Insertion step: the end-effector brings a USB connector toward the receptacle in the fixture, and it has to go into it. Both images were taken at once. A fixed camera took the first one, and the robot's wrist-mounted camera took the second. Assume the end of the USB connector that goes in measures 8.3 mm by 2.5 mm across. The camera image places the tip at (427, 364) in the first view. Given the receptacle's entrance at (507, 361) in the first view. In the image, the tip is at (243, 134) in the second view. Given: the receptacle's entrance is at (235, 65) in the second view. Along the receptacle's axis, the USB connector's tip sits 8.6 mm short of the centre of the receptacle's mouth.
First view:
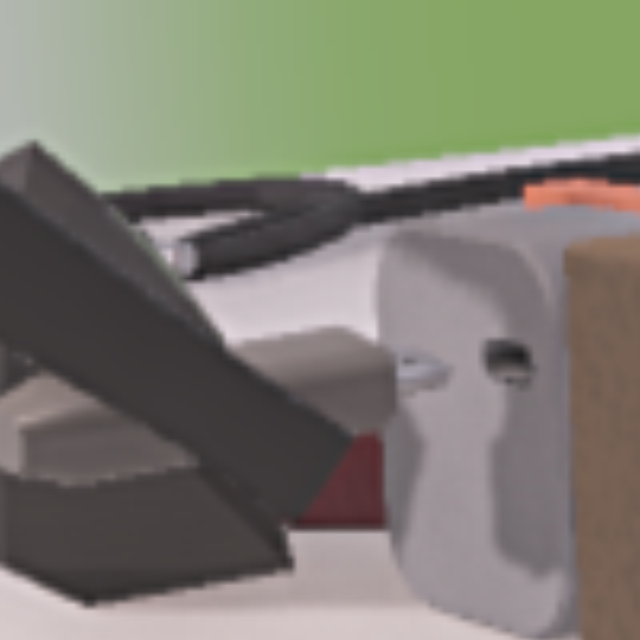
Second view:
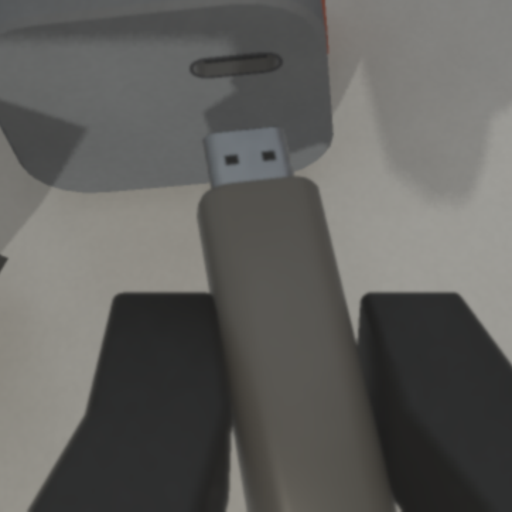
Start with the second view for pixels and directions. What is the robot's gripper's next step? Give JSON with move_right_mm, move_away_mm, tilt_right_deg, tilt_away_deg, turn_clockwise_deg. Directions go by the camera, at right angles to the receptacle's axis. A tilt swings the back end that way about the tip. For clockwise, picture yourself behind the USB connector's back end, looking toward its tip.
{"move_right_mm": -0.2, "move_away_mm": 0.8, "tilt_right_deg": -7, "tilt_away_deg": -1, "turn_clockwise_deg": -11}
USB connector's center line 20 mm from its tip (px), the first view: (245, 397)
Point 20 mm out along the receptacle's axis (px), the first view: (316, 386)
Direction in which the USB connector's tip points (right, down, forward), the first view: [0.88, -0.17, 0.43]
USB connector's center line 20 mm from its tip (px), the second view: (283, 330)
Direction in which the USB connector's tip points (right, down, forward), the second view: [-0.13, -0.79, 0.60]
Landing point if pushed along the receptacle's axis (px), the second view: (237, 61)
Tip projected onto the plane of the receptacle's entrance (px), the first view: (508, 354)
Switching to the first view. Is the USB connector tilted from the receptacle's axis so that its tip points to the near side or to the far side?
Far side
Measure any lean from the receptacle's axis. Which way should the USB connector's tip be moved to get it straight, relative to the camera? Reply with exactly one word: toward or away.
toward
